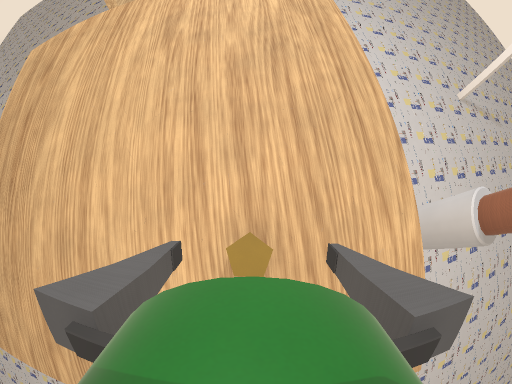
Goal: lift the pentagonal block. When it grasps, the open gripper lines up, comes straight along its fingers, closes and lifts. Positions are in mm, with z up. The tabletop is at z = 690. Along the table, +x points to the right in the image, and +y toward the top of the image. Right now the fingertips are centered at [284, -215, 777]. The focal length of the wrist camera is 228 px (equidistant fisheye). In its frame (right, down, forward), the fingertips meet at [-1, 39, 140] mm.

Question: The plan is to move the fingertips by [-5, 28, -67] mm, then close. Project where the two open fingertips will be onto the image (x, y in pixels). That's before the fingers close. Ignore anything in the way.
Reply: [200, 218] and [299, 220]

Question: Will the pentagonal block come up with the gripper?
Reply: No.
